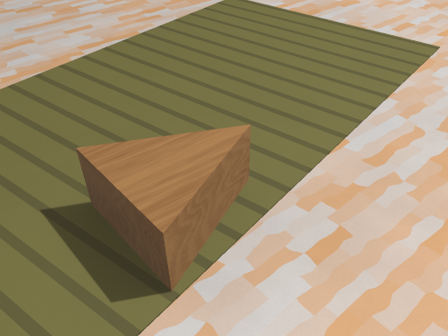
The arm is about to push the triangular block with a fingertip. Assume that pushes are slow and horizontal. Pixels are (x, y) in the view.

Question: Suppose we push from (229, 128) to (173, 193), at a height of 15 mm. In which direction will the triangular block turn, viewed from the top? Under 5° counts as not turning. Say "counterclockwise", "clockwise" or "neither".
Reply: clockwise
